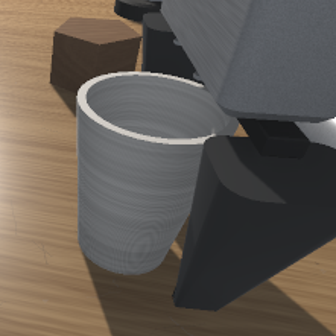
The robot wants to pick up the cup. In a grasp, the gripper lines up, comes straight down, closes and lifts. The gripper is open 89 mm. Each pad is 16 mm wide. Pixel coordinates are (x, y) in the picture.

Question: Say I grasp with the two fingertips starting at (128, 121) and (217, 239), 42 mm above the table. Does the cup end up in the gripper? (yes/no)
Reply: yes
